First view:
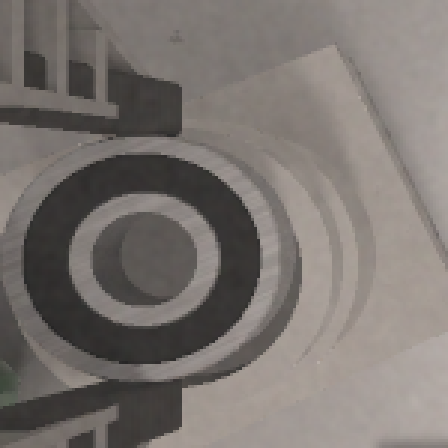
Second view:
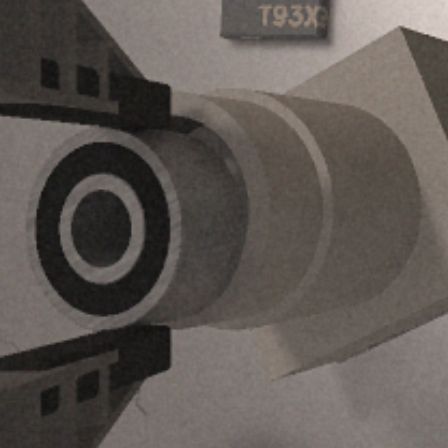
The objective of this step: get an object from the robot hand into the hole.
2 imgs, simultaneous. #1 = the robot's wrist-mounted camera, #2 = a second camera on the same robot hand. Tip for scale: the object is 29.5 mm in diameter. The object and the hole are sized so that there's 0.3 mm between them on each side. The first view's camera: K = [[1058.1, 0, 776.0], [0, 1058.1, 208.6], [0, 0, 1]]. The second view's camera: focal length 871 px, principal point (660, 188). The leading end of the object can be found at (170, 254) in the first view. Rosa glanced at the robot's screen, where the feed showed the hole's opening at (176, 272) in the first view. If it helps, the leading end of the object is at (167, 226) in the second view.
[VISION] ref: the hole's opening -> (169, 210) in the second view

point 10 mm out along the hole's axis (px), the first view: (153, 277)
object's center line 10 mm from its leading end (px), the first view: (148, 258)
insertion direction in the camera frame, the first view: [-0.27, 0.00, 0.96]
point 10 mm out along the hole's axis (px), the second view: (113, 212)
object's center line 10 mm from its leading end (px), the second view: (110, 228)
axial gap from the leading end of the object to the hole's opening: 0.8 mm
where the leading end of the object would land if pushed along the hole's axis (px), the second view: (171, 226)
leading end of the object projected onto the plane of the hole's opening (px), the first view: (172, 253)
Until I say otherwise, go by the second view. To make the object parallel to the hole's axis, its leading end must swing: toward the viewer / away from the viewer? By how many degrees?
away, 1°
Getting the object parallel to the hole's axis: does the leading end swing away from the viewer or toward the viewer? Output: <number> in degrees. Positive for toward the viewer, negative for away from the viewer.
-1
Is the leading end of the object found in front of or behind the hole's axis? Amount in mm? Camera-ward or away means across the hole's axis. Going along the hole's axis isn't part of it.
in front, 0.4 mm
